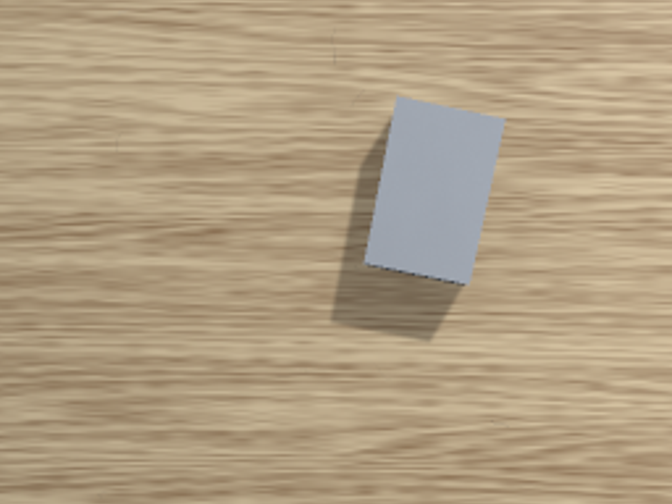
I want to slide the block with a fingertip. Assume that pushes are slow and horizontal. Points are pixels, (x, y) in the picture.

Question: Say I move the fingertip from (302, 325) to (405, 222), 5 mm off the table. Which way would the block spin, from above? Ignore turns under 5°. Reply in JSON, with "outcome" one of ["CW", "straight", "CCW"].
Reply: {"outcome": "straight"}
